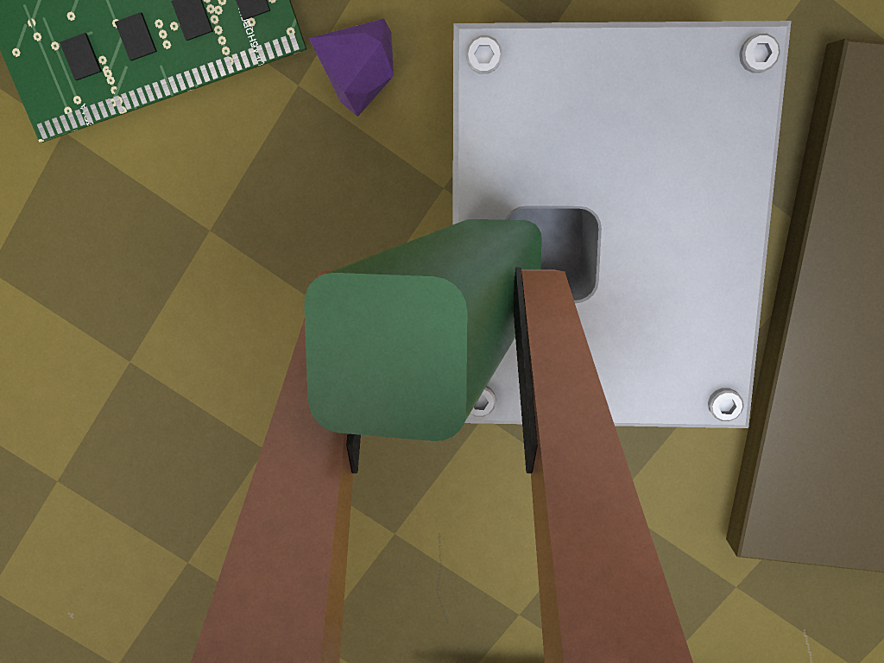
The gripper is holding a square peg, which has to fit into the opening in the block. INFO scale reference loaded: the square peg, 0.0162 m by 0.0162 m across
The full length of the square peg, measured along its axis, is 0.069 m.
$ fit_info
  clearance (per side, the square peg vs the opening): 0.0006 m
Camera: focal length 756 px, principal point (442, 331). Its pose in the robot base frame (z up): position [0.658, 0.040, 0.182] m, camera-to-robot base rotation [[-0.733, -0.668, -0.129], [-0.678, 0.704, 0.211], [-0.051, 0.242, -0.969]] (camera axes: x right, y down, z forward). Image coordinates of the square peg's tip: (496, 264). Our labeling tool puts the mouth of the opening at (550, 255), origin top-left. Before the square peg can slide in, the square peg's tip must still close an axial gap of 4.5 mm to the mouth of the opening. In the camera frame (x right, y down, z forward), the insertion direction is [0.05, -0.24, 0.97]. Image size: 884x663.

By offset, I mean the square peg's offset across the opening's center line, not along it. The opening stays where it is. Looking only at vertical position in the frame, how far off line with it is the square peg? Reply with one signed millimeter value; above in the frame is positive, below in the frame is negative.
-1.1 mm

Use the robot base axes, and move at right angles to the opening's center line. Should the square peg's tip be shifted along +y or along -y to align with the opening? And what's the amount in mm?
7.8 mm -y

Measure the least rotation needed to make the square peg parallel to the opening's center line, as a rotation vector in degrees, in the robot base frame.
[6, -8, 0]

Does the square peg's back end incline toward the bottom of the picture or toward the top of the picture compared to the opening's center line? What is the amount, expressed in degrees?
1° up

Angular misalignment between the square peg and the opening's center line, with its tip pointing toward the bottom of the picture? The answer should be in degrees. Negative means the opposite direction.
1

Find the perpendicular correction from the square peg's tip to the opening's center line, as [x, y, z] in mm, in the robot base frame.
[-6.8, -7.8, 0.0]

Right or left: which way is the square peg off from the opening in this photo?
It's off to the left.

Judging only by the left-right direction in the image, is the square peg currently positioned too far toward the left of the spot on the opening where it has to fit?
Yes

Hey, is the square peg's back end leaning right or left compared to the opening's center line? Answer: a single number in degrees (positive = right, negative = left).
-10

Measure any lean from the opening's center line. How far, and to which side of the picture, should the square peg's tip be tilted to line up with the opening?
10° to the left
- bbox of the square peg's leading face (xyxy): [453, 218, 542, 309]
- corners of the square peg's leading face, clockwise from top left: (453, 218), (542, 220), (539, 309), (453, 305)
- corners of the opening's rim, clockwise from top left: (505, 208), (599, 208), (595, 301), (503, 300)
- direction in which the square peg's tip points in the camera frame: [0.23, -0.22, 0.95]
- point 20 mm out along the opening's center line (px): (561, 273)
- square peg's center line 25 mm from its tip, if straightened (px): (499, 290)
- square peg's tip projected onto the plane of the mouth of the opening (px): (496, 260)
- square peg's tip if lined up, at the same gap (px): (553, 258)
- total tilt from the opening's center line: 10°
